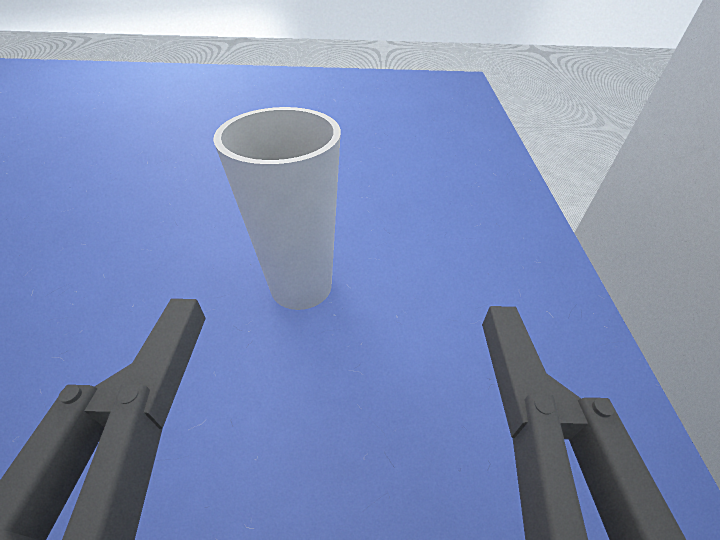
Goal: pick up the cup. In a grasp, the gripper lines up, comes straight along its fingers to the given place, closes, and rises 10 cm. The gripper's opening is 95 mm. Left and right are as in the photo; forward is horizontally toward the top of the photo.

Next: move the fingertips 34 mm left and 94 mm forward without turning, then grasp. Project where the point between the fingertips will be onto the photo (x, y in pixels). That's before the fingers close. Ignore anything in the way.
(282, 166)

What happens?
It's held firmly, and lifts cleanly.

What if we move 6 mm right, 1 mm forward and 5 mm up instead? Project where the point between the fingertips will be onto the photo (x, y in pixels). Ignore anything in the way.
(362, 300)

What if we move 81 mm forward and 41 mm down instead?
(349, 243)

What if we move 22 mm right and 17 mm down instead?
(403, 342)

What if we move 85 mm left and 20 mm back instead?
(53, 363)

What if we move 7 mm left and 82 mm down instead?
(332, 415)

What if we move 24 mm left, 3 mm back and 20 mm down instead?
(279, 351)

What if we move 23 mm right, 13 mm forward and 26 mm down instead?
(401, 326)

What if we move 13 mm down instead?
(343, 334)
